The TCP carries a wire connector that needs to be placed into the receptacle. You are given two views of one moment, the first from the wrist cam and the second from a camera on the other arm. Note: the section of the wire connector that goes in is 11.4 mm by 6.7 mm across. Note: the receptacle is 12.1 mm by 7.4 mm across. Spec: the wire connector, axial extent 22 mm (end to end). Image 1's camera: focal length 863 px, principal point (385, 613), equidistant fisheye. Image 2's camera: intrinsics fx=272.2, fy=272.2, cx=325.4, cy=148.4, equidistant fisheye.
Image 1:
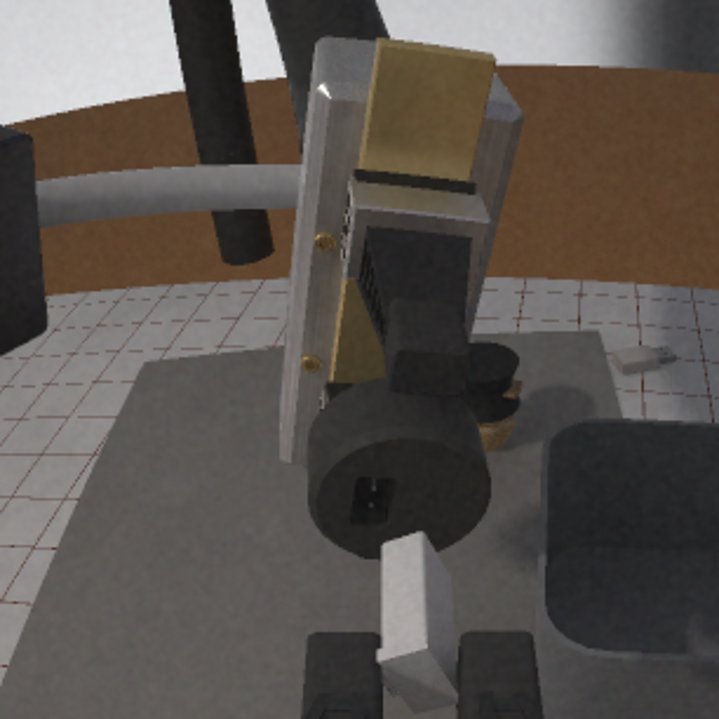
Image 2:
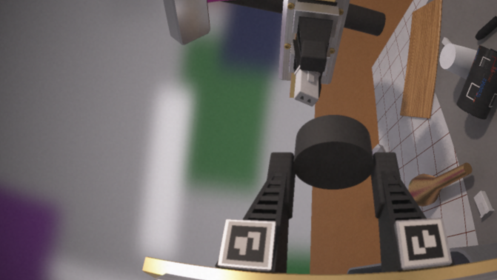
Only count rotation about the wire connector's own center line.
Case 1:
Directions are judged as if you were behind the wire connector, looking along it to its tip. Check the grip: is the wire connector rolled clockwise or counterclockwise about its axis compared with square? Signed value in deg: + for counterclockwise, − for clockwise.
24.0
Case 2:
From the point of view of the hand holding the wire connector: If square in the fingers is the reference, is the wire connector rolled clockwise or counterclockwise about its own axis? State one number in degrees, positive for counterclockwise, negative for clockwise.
24.0
